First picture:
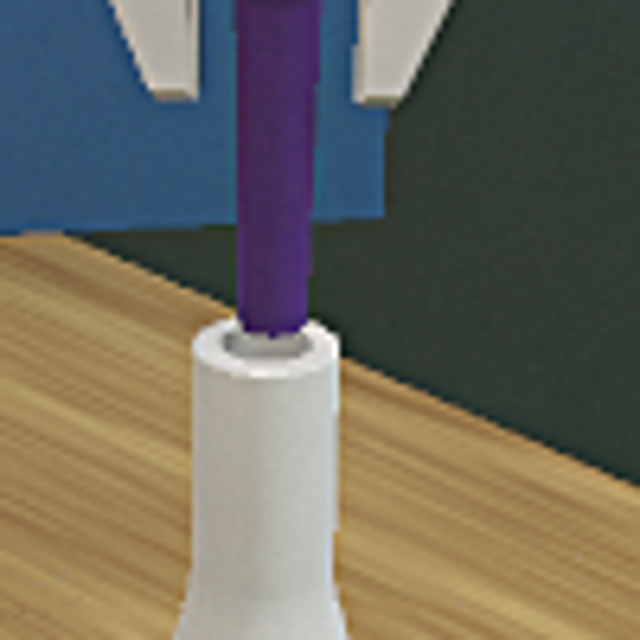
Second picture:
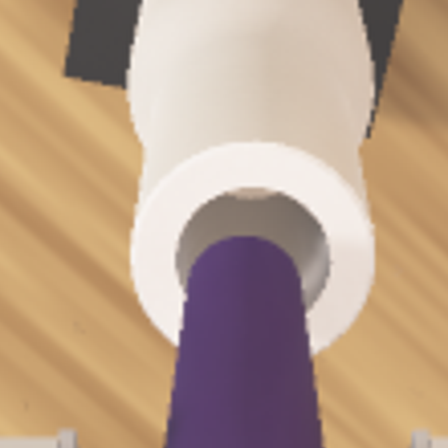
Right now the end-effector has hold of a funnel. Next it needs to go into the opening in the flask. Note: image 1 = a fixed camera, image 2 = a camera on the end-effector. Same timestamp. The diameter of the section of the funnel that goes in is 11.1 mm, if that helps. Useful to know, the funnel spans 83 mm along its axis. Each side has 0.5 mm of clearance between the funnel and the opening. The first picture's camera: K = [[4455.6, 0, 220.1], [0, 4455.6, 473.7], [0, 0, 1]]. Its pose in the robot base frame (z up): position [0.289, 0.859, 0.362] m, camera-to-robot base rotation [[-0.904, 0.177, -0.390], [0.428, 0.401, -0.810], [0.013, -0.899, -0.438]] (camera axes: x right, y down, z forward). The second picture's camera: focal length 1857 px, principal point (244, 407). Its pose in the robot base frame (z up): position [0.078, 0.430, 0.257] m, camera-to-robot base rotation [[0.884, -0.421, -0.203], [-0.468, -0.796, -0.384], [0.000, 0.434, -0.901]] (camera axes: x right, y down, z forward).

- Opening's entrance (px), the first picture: (266, 343)

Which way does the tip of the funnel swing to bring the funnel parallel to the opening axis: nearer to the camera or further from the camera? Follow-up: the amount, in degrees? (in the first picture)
0 degrees
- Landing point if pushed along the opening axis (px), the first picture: (272, 339)
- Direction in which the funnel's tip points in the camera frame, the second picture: [0.00, -0.43, 0.90]

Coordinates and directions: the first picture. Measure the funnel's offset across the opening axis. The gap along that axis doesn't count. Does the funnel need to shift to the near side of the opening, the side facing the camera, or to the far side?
near

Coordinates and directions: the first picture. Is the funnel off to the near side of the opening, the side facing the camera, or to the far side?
far
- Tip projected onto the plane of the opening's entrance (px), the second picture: (244, 278)
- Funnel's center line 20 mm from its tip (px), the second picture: (244, 401)

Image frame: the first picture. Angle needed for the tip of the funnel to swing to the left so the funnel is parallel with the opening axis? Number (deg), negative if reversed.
0
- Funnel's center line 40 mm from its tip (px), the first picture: (277, 35)
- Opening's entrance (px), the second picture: (253, 261)
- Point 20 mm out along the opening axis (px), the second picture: (254, 368)
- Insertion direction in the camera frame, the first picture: [-0.01, 0.90, 0.44]
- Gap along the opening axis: 2 mm
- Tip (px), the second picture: (244, 289)
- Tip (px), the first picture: (272, 323)
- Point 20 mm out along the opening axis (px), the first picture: (269, 201)

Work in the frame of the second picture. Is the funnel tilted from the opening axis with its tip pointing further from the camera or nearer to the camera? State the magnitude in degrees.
0 degrees
